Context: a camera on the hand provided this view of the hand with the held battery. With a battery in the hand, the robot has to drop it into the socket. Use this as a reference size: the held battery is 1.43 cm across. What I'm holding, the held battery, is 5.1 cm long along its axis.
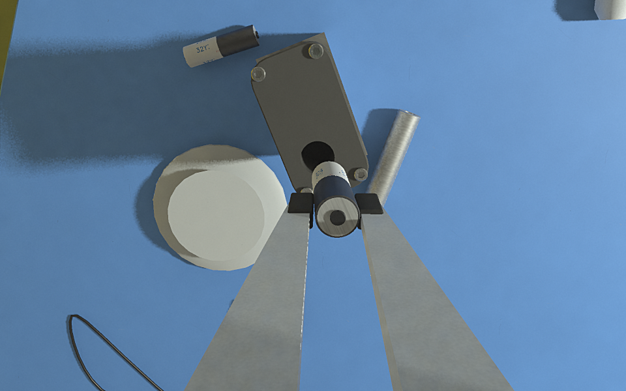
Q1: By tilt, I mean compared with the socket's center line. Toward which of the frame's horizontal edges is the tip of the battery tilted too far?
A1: Toward the bottom edge

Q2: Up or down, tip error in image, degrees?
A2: Down 2.2°
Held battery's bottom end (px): (329, 178)
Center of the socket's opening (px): (317, 157)
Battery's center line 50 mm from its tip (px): (337, 217)
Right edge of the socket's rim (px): (334, 157)
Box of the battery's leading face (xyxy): [311, 161, 346, 194]
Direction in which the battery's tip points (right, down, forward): [-0.02, -0.28, 0.96]
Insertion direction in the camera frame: [0.02, -0.31, 0.95]

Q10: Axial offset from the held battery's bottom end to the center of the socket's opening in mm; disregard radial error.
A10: Unclear when looking along the axis: roughly 15 to 39 mm. A look from the side would settle it.
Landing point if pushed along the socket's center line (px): (328, 158)
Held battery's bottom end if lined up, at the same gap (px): (316, 177)
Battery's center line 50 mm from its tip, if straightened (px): (331, 222)
